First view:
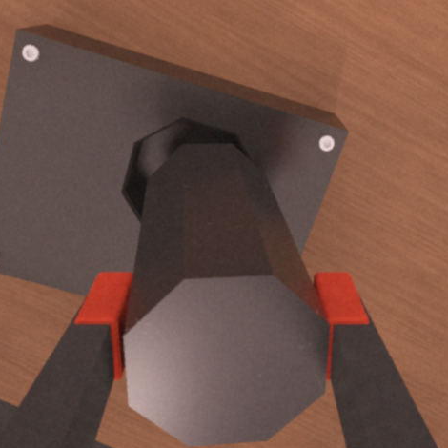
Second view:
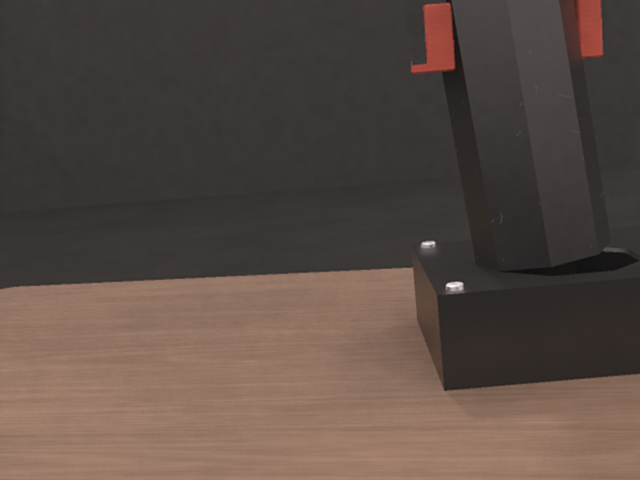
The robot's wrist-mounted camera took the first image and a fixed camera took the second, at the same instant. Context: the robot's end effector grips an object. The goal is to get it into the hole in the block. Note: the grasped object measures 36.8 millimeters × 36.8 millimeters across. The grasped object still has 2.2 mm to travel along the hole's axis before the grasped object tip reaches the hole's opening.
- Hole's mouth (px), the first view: (191, 186)
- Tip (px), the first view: (207, 199)
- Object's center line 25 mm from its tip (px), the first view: (212, 234)
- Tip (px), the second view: (543, 253)
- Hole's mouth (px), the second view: (565, 259)
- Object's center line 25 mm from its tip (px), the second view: (529, 170)
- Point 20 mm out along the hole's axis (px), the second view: (561, 192)
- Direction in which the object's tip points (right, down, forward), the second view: [0.20, 0.97, 0.15]
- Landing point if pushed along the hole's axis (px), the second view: (543, 260)
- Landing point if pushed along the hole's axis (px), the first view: (208, 196)

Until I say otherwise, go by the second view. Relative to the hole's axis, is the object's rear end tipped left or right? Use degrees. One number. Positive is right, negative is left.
-6

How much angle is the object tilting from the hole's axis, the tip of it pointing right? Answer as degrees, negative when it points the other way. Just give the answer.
6

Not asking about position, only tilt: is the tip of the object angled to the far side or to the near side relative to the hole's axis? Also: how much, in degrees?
Far side, 1°

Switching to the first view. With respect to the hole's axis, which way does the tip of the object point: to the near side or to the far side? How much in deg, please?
Near side, 1°

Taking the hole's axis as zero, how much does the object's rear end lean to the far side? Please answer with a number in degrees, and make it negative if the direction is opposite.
1
